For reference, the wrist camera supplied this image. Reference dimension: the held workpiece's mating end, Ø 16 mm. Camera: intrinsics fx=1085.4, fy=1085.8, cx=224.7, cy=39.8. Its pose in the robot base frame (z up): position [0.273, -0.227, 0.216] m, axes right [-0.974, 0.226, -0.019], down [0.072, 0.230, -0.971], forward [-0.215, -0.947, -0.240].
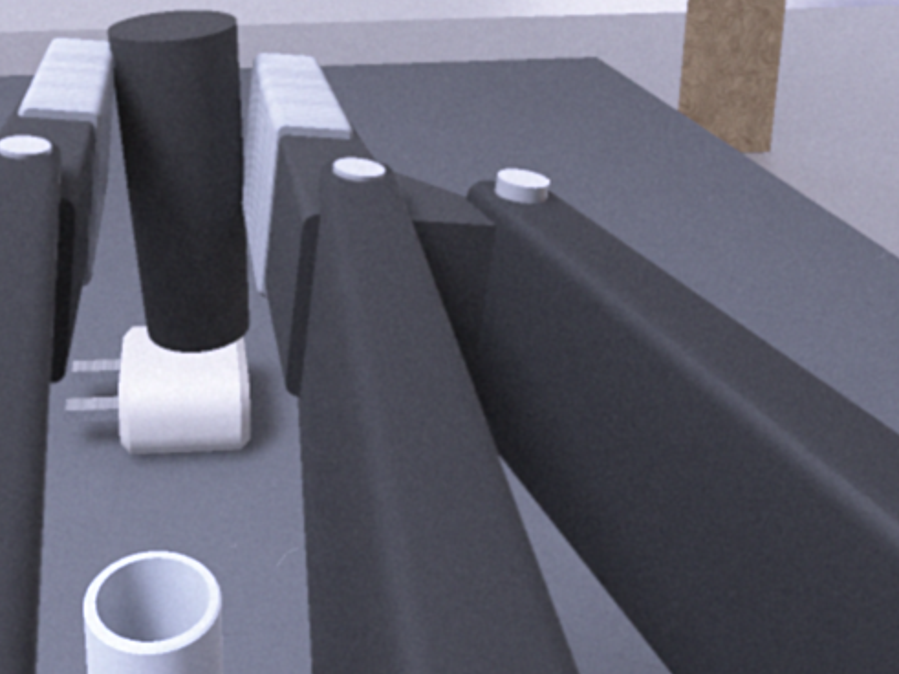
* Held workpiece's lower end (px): (198, 326)
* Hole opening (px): (152, 597)
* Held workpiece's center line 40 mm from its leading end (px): (174, 50)
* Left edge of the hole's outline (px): (94, 601)
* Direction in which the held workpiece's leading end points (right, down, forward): [0.07, 0.97, 0.24]
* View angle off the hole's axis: 49°
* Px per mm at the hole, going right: 7.0
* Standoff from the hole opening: 40.2 mm
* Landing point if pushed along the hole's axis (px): (205, 571)
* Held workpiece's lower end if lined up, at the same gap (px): (142, 345)
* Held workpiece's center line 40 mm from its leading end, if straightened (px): (190, 49)
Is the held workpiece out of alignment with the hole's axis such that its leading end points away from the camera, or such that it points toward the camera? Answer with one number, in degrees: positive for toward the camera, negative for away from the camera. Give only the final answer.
0
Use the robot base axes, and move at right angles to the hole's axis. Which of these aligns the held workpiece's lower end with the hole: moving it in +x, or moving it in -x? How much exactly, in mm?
+x, 8.4 mm
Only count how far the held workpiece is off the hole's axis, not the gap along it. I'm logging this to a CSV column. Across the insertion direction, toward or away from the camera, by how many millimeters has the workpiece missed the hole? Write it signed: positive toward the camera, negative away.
-4.6
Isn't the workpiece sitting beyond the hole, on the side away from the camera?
Yes
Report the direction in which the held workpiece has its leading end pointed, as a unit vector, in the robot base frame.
[-0.05, 0.01, -1.00]
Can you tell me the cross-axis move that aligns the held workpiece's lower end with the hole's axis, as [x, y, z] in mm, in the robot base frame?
[8.4, 3.3, 0.0]
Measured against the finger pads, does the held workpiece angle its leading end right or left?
Right
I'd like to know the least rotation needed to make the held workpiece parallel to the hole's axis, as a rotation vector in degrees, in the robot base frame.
[0, -3, 0]
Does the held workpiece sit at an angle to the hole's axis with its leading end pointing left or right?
Right
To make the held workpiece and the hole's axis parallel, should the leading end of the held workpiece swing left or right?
Left
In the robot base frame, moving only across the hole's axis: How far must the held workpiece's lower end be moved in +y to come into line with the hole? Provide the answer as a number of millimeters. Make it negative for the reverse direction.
3.3
